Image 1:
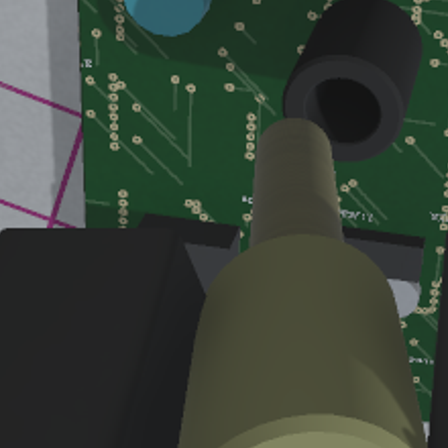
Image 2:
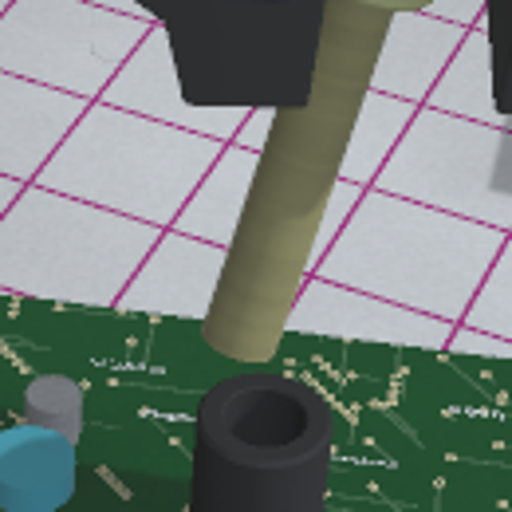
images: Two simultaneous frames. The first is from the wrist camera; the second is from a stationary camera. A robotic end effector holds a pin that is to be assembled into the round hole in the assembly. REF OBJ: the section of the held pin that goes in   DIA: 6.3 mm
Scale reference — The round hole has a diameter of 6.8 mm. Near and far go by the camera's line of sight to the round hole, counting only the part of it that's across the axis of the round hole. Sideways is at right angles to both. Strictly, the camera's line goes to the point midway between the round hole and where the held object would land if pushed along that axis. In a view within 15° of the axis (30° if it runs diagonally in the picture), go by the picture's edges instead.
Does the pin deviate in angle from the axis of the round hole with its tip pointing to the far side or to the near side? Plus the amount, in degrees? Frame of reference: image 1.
17 deg to the far side
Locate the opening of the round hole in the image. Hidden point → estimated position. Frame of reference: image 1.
(342, 111)
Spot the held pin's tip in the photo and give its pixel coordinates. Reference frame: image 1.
(293, 153)
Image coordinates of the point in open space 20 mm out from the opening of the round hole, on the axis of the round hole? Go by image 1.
(293, 236)
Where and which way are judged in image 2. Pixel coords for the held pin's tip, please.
(238, 340)
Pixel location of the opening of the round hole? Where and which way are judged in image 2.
(264, 416)
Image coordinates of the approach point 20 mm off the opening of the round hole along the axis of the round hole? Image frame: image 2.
(280, 230)
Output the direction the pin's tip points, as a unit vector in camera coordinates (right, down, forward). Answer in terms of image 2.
[-0.28, 0.88, 0.37]
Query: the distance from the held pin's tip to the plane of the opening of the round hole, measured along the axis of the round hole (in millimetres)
8
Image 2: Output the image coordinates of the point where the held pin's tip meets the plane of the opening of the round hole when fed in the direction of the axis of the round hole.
(232, 413)
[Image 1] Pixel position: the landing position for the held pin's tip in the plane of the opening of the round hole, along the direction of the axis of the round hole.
(313, 108)
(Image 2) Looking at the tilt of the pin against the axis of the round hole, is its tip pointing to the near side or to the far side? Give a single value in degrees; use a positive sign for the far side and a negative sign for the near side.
-14
